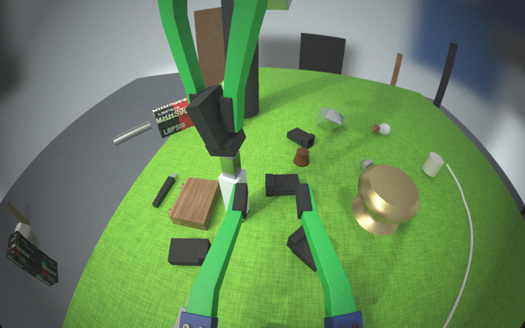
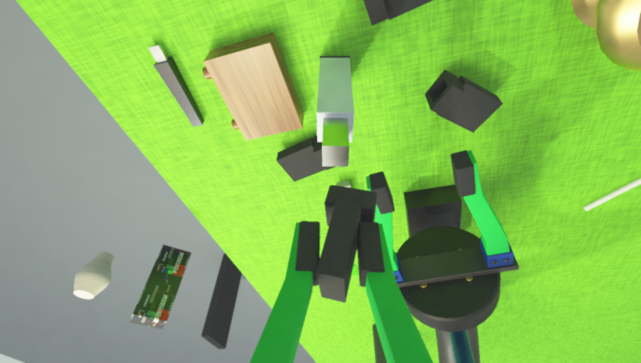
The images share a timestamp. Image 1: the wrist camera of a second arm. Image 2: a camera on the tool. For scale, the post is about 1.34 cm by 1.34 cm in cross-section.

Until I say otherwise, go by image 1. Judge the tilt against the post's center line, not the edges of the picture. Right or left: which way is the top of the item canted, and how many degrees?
Left, 16 degrees
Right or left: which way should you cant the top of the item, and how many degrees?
Right, 16 degrees
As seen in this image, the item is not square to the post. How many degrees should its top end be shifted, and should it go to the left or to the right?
16 degrees, to the right
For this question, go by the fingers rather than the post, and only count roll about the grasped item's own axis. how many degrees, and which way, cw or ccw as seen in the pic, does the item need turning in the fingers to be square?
4° cw
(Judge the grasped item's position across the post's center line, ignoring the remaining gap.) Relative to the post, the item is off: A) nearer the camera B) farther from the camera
A
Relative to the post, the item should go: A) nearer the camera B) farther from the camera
B
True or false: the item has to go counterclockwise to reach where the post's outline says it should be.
False.
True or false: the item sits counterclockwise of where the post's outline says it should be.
True.
